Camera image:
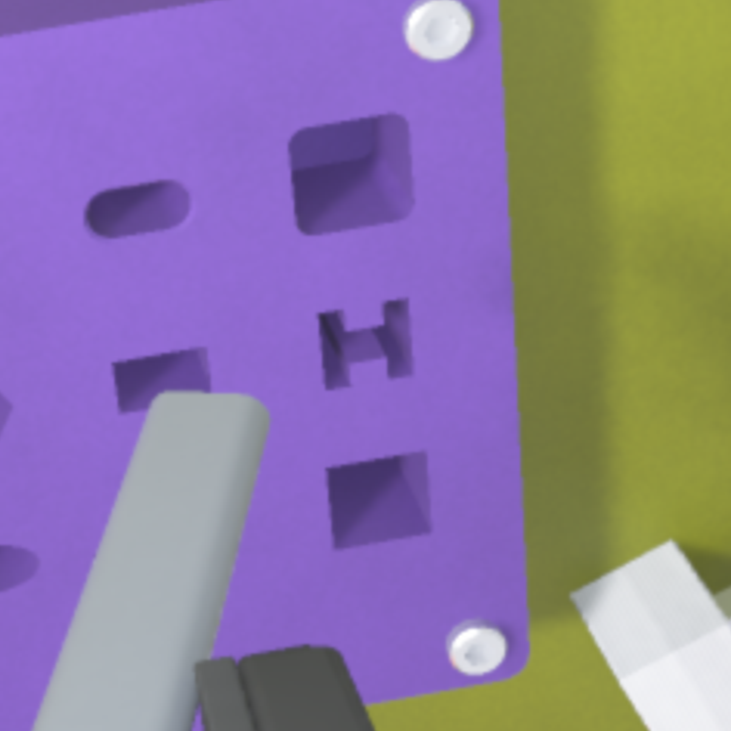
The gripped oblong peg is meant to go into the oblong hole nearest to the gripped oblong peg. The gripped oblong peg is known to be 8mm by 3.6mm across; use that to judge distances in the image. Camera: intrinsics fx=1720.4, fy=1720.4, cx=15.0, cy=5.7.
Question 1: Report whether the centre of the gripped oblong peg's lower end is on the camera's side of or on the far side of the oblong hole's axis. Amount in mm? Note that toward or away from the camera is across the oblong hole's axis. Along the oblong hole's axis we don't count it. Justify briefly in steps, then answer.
Tip at (211, 411), oblong hole at (139, 211)
Gap along the axis ≈ 36.3 mm
Pushed straight in, it lands at (130, 167)
Its miss has a component of 45.1 px towards the camera
Scale that way ≈ 10.29 px/mm
Offset = 45.1 / 10.29 = 4.4 mm
=> 4.4 mm to the camera's side

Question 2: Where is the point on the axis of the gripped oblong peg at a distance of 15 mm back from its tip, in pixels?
(164, 561)

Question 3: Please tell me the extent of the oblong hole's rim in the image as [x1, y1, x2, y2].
[87, 183, 191, 240]

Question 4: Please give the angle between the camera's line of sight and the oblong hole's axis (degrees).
29

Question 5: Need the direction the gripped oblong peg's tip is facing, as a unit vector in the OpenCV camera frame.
[0.28, -0.38, 0.88]

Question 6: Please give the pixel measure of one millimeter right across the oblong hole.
11.6
